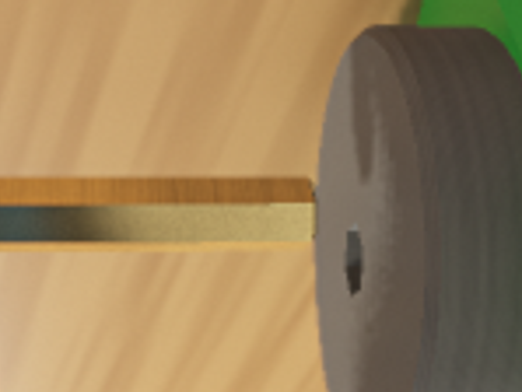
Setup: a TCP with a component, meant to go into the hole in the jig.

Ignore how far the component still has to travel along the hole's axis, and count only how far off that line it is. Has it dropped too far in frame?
No
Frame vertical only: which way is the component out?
Toward the top
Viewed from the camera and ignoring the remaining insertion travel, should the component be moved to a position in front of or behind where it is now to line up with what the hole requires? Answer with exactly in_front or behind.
behind
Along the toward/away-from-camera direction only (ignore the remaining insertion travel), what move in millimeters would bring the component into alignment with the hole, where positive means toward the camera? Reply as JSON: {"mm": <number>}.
{"mm": -6.3}
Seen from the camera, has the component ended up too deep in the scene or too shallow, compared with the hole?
Too shallow
